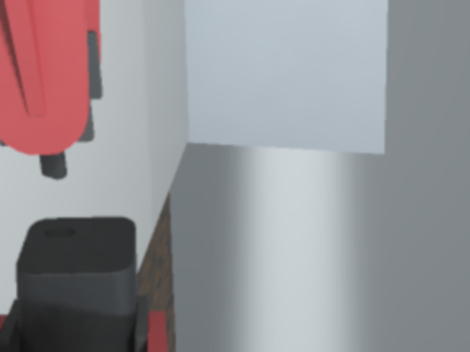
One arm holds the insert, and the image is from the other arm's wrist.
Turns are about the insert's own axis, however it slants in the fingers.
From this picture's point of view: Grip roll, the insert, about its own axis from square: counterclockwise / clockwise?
Clockwise

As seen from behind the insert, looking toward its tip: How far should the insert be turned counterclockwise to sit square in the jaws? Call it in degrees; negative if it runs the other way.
31
